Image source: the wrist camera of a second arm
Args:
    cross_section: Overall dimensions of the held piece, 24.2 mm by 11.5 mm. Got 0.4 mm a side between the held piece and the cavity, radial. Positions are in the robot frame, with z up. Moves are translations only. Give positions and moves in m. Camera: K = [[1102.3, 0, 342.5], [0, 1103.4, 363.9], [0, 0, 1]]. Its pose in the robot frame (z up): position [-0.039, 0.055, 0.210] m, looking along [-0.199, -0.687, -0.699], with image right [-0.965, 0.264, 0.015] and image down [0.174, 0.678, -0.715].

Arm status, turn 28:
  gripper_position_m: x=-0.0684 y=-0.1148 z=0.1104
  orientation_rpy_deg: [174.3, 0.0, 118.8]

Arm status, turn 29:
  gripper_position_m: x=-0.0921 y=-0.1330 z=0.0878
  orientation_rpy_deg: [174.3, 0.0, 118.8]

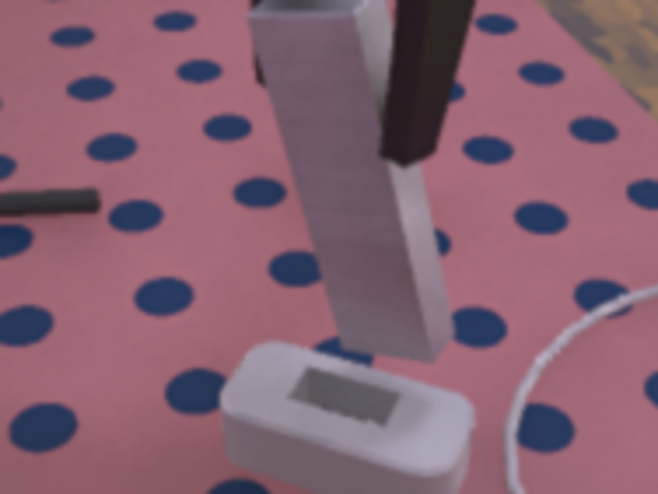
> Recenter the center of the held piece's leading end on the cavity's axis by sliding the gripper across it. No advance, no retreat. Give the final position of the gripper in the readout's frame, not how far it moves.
x=-0.0793 y=-0.1327 z=0.0878
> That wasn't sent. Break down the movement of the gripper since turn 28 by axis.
x=-0.0237 y=-0.0182 z=-0.0226
